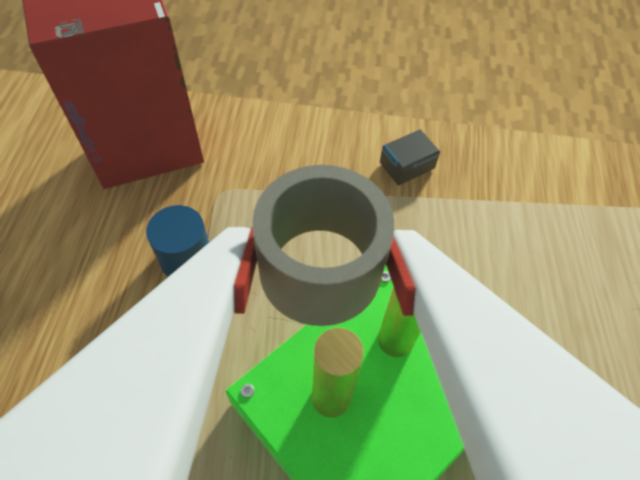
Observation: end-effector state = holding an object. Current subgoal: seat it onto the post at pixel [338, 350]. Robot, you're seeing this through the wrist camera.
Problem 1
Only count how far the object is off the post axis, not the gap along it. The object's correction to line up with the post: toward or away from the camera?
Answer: Toward

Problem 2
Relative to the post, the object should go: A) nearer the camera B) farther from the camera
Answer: A

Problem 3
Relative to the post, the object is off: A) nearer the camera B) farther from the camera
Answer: B

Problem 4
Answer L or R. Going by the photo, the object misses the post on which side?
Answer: L
